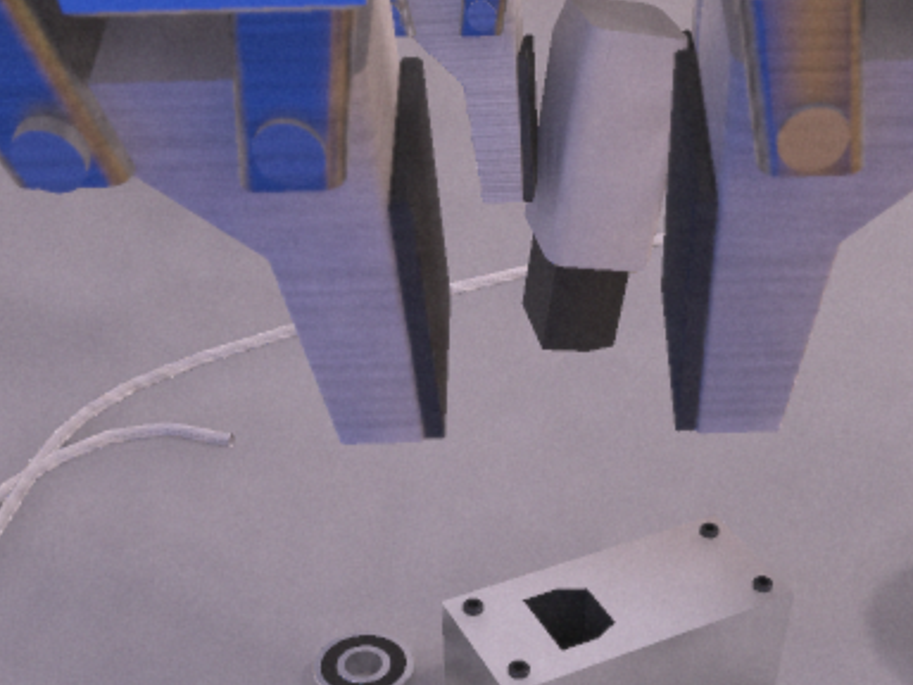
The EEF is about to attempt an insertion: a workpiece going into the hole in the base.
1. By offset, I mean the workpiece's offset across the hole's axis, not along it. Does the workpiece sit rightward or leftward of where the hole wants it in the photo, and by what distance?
Leftward, 3 mm

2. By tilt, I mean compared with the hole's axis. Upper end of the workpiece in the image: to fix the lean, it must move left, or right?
left

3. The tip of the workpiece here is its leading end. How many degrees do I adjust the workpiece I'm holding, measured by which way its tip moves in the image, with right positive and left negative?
7.7°

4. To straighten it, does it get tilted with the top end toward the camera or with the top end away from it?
Top toward

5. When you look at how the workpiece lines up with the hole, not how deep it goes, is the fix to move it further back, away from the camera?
No

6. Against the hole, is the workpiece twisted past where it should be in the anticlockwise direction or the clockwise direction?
clockwise

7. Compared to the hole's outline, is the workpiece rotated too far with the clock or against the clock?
with
